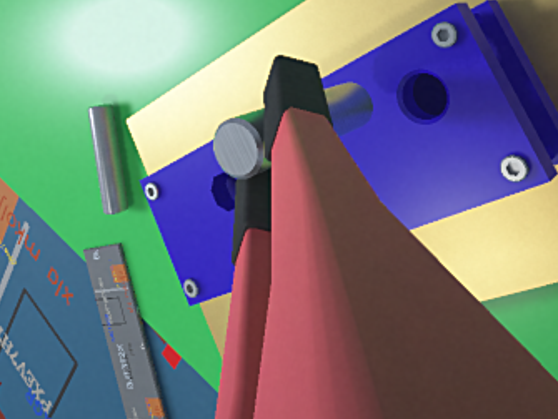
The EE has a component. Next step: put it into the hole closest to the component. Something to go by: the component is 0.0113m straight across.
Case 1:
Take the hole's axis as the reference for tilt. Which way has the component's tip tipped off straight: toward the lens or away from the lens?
Away from the lens, by 3°.

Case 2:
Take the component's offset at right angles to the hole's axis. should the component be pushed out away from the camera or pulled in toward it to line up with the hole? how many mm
pulled in toward the camera, 11.9 mm

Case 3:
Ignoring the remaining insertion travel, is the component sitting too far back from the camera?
Yes.
